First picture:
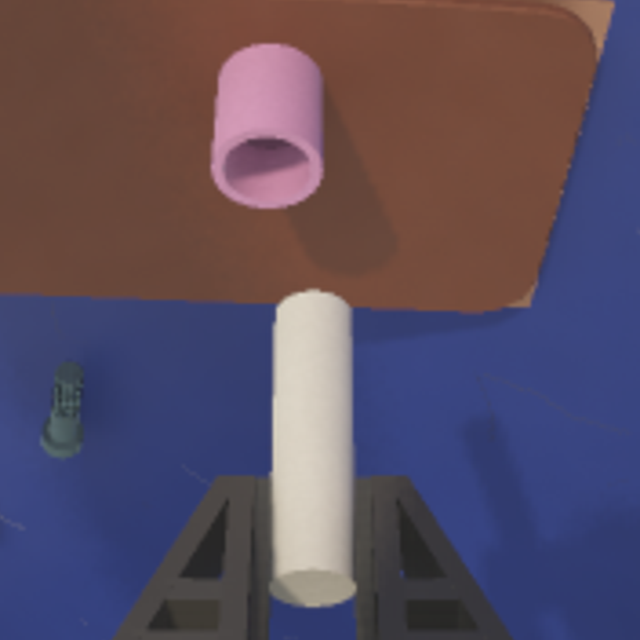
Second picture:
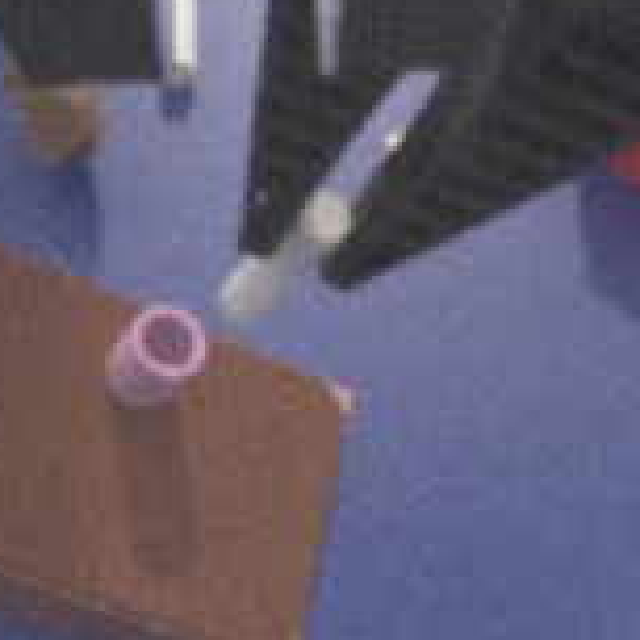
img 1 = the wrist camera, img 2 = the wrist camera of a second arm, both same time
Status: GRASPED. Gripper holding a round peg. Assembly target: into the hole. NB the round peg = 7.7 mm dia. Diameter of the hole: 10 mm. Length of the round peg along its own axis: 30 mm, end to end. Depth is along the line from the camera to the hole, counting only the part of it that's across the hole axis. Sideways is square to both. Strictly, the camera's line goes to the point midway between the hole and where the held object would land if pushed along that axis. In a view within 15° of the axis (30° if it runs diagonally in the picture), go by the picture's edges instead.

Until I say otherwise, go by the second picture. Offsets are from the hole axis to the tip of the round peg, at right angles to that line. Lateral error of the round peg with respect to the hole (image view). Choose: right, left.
Right
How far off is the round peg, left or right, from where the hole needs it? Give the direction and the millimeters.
5.0 mm right
